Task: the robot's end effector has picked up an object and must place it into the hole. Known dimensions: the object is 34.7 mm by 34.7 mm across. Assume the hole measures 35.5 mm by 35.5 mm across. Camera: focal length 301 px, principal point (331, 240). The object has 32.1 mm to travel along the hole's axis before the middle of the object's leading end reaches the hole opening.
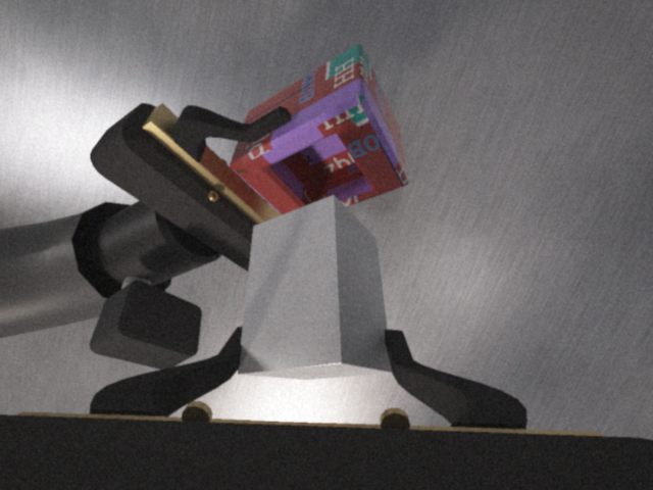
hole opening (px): (321, 181)
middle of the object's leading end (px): (318, 232)
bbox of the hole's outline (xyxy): [267, 136, 373, 214]
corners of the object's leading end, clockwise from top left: (253, 225), (333, 194), (376, 238), (306, 258)
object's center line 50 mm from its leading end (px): (319, 370)
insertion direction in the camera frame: [0.04, -0.82, 0.58]
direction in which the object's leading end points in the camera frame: [-0.03, -0.88, 0.48]
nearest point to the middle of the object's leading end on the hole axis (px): (317, 237)
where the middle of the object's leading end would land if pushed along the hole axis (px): (322, 175)

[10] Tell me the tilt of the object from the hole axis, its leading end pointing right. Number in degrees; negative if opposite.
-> -5

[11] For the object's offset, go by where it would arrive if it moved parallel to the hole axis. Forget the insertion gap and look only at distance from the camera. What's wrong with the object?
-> Too close to the camera.

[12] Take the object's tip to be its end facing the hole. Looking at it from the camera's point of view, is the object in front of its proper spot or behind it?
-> front

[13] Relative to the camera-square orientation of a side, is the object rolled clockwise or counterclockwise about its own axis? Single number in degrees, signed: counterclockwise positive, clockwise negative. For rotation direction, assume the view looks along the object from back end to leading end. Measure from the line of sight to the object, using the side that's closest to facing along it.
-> 33

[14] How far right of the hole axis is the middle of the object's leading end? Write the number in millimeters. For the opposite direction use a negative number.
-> 0.2

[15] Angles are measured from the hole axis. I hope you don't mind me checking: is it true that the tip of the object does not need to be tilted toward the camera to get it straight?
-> Yes

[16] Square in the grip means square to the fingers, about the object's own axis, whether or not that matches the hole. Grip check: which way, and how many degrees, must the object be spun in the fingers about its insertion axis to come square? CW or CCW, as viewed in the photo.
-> CW 29°

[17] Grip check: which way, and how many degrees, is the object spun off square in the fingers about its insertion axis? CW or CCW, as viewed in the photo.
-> CCW 29°
